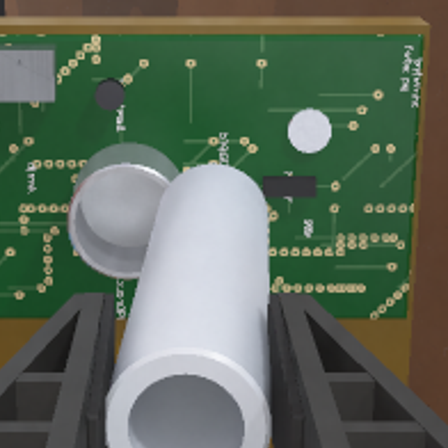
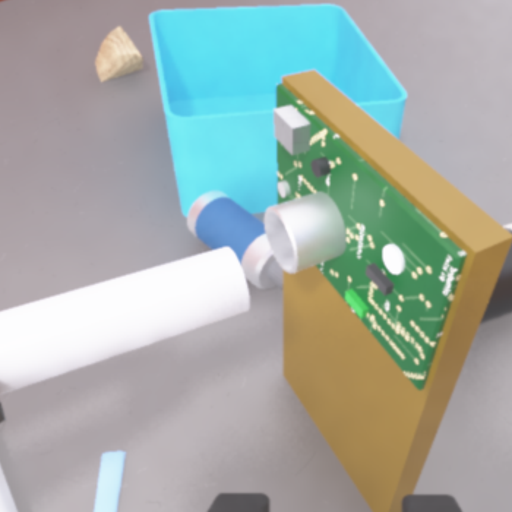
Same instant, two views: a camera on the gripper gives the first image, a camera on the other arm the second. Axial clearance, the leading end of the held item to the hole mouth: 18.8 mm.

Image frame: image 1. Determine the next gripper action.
Swing the held item's back end 3.3° right, pivoting on its leading end. Shift the held item 13 mm left and 6 mm toward the bottom of the picture. Then slide it straight in.
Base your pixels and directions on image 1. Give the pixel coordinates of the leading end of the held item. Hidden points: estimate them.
(213, 217)
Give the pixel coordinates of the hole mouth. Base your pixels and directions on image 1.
(126, 223)
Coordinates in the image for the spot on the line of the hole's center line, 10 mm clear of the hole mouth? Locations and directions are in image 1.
(124, 240)
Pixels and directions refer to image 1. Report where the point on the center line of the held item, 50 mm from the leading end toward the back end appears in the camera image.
(198, 330)
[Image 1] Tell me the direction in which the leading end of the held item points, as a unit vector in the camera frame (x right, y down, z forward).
[0.06, -0.35, 0.94]
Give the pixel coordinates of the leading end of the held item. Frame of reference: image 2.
(236, 279)
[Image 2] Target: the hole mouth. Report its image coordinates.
(279, 241)
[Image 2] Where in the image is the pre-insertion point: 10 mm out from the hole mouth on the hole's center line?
(246, 252)
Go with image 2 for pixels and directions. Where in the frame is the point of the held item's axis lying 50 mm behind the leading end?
(12, 349)
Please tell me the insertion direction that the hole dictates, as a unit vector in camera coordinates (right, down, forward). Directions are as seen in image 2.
[0.84, -0.35, 0.41]
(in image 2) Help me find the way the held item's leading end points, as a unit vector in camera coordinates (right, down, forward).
[0.87, -0.31, 0.38]
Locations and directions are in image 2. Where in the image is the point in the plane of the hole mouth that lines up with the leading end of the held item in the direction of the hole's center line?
(303, 254)
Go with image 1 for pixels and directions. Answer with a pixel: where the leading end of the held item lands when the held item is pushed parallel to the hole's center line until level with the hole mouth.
(210, 187)
